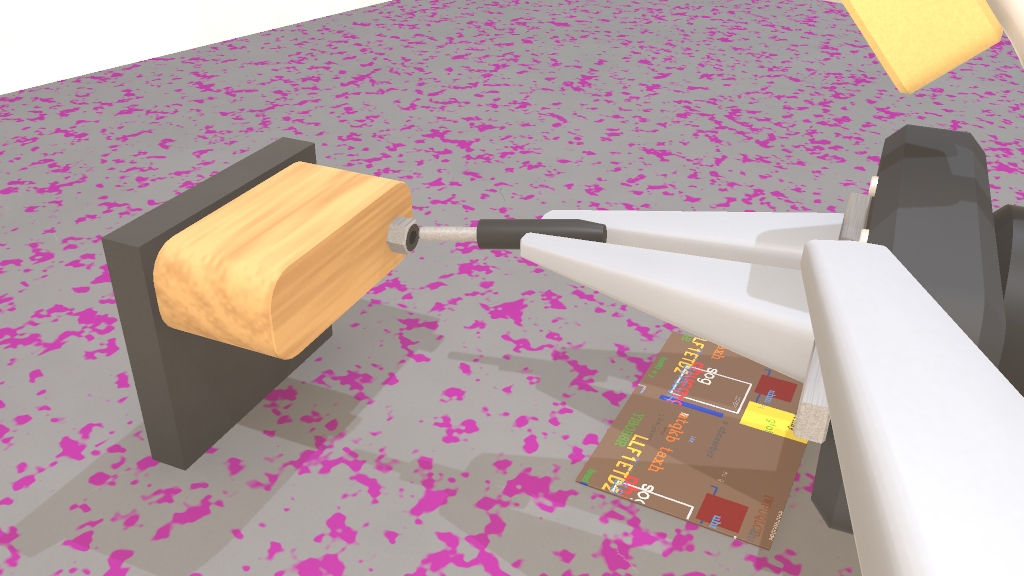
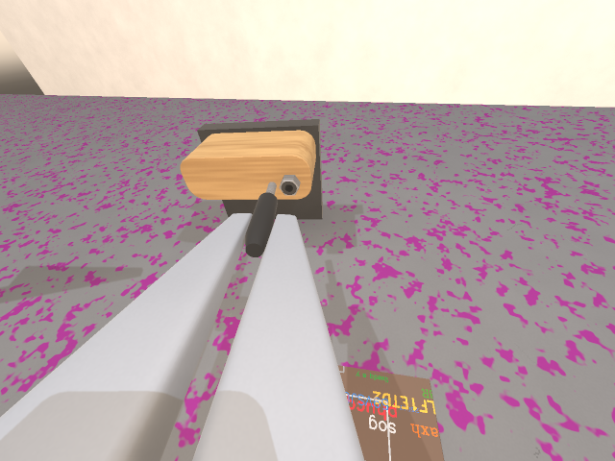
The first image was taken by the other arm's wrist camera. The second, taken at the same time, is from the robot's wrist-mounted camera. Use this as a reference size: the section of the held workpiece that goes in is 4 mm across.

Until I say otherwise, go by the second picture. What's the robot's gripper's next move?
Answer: Tilt the held workpiece's rear end 3° left and 11° away from the camera, pivoting on its tip. Shift the held workpiece 0.0081 m right and 0.0024 m away from the camera. Then guide it straight in.

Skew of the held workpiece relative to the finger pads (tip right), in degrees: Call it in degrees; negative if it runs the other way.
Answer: -7
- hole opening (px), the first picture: (412, 237)
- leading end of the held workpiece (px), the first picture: (420, 233)
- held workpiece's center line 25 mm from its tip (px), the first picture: (505, 234)
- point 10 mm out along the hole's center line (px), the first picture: (443, 244)
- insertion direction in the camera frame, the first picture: [-0.92, -0.21, 0.32]
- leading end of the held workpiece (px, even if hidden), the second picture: (272, 185)
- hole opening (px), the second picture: (288, 188)
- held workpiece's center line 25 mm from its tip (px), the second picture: (265, 209)
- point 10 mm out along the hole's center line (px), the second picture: (285, 199)
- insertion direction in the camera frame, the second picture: [0.10, -0.66, 0.74]
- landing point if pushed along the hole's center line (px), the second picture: (274, 178)
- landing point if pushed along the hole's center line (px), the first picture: (401, 229)

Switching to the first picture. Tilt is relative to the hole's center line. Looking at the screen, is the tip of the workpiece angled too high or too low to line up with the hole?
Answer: Too low

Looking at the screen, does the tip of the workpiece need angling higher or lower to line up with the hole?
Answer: Higher
